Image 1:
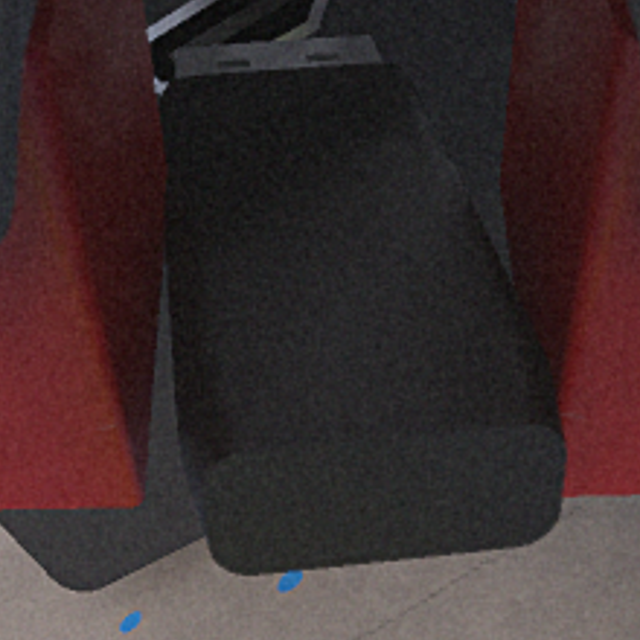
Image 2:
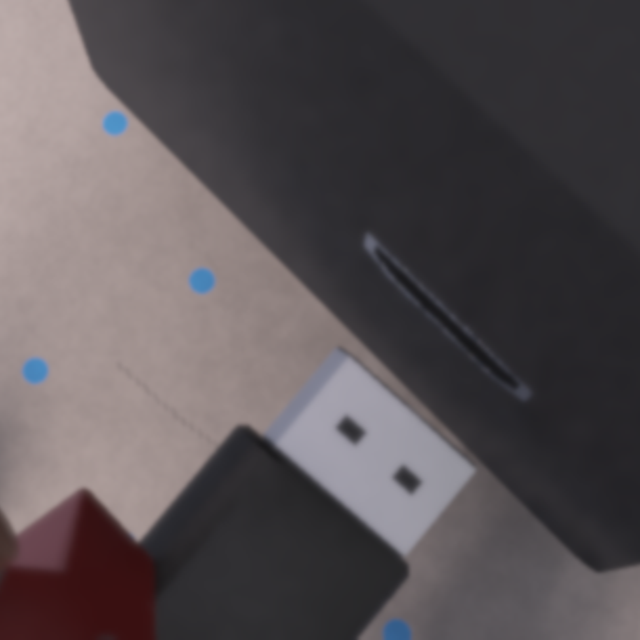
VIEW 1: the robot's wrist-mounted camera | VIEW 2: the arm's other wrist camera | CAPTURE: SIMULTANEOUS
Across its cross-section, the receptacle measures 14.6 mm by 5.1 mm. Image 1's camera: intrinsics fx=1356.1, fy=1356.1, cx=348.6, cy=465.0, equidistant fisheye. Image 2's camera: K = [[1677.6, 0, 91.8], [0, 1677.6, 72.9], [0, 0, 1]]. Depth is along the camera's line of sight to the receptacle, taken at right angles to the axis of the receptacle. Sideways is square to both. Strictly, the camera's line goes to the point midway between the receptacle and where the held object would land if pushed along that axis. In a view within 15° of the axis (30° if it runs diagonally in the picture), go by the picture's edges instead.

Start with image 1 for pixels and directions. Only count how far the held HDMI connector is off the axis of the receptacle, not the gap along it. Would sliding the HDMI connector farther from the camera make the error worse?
Yes

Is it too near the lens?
No

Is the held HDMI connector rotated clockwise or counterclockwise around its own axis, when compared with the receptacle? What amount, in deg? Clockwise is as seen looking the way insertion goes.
30° clockwise

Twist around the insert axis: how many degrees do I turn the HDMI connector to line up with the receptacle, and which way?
30°, counterclockwise

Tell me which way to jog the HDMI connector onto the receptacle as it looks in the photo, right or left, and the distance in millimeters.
Left, 3.4 millimeters

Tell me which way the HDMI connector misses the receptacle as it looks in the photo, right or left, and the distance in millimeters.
Right, 3.4 millimeters

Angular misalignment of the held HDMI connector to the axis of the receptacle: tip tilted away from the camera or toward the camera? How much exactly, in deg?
0°

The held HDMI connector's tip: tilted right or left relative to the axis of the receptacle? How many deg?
7° left

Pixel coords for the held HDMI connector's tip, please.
(273, 69)

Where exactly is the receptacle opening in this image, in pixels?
(233, 27)

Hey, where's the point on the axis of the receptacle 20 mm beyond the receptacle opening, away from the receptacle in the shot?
(214, 123)

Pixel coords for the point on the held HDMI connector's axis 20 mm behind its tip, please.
(305, 188)

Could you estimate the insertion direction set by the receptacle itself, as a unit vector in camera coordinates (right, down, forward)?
[-0.02, -0.59, 0.81]

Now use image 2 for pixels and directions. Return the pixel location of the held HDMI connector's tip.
(403, 402)

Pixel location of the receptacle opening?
(444, 319)

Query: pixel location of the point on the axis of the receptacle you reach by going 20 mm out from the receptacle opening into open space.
(254, 505)

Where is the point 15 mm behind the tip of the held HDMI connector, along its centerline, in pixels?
(276, 555)

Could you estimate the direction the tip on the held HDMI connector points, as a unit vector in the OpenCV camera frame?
[0.65, -0.75, 0.08]

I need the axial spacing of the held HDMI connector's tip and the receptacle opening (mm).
6.3

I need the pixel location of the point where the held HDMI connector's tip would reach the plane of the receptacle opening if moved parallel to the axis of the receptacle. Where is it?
(461, 345)

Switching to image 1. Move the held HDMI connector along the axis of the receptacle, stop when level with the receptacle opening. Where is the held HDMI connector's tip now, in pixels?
(276, 41)

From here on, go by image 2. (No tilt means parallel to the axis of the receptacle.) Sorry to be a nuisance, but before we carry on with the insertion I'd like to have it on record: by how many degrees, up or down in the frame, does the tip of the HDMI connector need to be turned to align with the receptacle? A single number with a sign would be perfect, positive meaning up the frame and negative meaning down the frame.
-6°

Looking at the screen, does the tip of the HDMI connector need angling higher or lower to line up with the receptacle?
Lower
